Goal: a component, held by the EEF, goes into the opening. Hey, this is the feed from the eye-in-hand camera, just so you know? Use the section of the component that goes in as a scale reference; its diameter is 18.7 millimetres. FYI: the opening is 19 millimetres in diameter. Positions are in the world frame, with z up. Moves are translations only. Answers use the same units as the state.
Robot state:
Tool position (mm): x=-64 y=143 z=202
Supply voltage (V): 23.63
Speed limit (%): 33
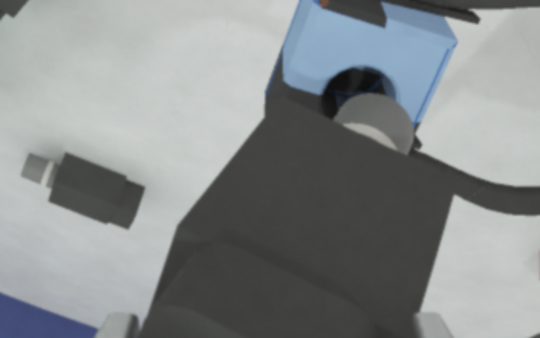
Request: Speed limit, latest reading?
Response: 33%
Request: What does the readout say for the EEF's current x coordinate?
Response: -64
